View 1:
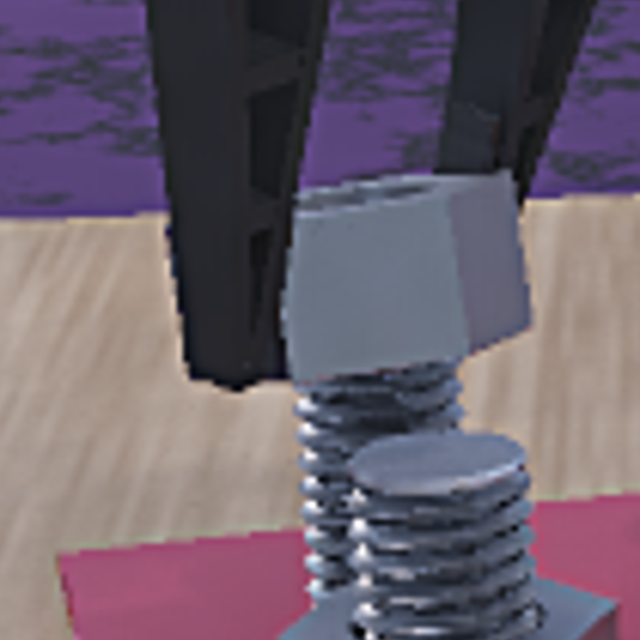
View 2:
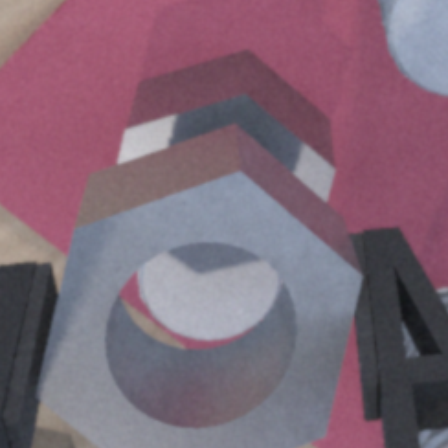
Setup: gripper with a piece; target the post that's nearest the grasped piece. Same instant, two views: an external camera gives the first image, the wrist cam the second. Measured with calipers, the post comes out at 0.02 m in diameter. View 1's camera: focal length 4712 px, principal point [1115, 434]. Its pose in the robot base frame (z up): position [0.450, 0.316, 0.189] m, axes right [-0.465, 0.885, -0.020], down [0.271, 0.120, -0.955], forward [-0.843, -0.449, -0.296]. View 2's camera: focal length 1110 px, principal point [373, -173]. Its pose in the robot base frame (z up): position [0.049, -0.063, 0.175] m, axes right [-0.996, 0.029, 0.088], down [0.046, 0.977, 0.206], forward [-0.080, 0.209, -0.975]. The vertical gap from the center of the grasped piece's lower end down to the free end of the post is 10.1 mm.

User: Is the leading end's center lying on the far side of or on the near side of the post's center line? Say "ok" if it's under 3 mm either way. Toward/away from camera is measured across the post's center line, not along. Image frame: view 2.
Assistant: Near side
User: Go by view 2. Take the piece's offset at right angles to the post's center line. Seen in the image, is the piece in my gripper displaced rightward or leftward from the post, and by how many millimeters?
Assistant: Leftward, 1.3 mm
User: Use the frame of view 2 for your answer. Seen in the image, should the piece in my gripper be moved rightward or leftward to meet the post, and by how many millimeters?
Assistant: Rightward, 1.3 mm
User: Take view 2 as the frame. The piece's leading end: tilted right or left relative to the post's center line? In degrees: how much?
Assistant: 3° left
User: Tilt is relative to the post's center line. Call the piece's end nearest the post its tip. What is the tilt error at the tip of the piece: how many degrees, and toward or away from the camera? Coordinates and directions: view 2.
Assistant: 10° away from the camera
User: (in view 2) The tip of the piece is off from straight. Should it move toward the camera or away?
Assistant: toward
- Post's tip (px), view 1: [436, 454]
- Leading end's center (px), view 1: [363, 355]
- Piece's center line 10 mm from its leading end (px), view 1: [349, 263]
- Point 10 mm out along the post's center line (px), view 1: [430, 365]
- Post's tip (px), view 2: [211, 279]
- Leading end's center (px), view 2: [202, 267]
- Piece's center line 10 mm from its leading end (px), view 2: [202, 305]
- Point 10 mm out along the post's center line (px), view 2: [206, 327]
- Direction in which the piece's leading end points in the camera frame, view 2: [-0.16, -0.05, 0.99]
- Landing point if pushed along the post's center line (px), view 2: [206, 222]
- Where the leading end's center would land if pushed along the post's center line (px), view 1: [370, 445]
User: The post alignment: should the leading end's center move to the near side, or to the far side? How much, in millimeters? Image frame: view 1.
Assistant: 5.1 mm to the near side
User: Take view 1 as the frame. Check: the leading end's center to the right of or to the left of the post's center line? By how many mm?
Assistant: 6.9 mm left
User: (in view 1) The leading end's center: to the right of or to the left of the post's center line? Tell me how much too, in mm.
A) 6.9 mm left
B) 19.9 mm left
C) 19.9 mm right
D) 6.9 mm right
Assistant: A
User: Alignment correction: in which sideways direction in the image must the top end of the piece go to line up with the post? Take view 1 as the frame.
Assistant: Right
